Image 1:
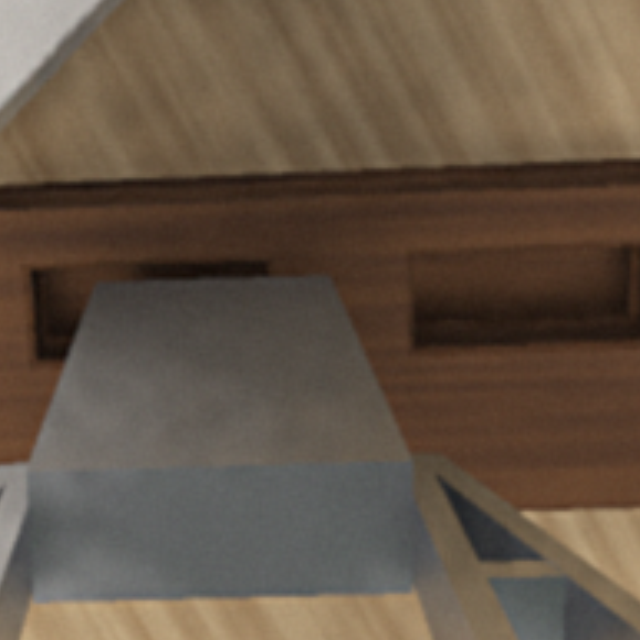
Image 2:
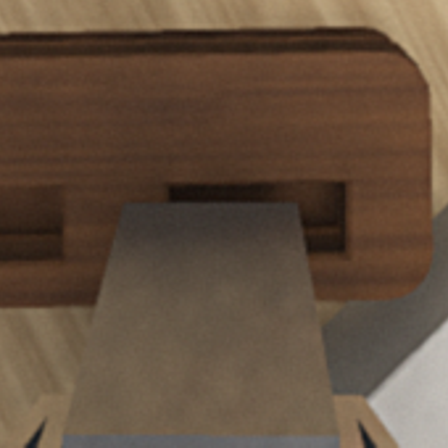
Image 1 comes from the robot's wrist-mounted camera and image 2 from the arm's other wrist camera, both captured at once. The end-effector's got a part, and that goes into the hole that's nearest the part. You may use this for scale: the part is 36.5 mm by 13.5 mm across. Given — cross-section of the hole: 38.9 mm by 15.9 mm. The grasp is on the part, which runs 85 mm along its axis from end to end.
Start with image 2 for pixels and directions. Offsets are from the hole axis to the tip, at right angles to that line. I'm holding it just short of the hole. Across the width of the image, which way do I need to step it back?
To the right.
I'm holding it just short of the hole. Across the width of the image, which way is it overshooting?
To the left.
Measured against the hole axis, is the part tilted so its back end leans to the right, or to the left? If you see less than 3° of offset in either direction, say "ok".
ok
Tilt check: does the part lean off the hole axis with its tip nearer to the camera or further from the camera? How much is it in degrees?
0.4° nearer
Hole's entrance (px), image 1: (150, 312)
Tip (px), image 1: (213, 320)
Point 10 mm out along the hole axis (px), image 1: (146, 328)
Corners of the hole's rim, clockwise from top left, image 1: (28, 270), (268, 261), (271, 355), (35, 363)
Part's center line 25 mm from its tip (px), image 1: (215, 363)
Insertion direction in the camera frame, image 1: [0.05, -0.20, 0.98]
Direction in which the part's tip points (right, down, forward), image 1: [0.02, -0.19, 0.98]
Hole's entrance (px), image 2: (258, 221)
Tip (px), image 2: (210, 235)
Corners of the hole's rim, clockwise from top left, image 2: (168, 187), (346, 183), (347, 255), (169, 259)
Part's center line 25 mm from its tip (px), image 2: (208, 287)
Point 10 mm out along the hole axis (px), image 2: (261, 239)
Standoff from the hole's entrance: 7 mm
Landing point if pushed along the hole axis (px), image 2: (210, 222)
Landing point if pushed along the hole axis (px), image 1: (214, 310)
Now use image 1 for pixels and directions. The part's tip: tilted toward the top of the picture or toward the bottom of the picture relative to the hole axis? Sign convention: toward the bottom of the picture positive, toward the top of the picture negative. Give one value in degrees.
0.6
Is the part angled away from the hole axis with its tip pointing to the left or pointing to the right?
Left
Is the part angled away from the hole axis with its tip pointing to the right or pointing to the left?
Left
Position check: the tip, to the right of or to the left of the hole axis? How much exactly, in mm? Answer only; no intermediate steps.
10 mm right
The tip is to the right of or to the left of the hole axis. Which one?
Right
